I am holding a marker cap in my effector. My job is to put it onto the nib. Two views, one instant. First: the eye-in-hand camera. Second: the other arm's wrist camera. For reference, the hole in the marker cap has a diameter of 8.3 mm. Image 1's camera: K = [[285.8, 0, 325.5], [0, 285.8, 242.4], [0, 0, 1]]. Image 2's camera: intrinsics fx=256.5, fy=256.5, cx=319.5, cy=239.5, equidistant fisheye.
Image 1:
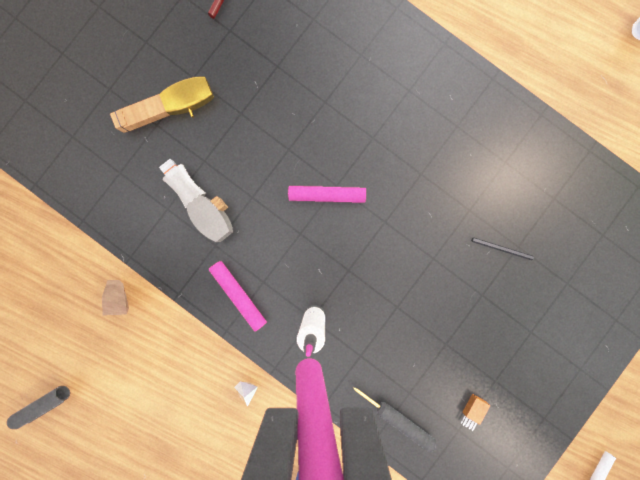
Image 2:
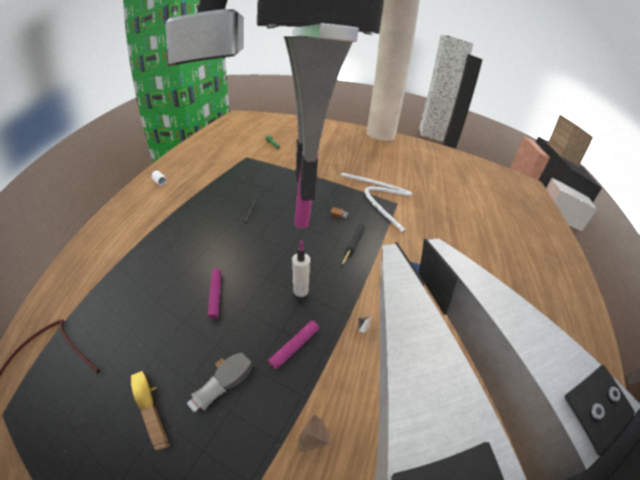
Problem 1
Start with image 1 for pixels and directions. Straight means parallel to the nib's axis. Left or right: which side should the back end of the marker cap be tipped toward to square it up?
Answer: Left

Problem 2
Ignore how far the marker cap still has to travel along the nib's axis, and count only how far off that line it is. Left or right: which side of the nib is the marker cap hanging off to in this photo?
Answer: right

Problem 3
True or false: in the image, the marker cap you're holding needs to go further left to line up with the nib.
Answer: True

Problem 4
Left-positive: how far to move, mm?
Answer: 1.3 mm

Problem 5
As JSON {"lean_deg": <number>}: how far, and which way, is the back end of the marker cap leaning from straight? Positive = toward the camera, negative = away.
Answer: {"lean_deg": -5}

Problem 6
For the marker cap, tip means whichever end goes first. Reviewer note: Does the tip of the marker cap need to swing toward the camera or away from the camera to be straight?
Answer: The tip needs to swing 5° away from the camera.
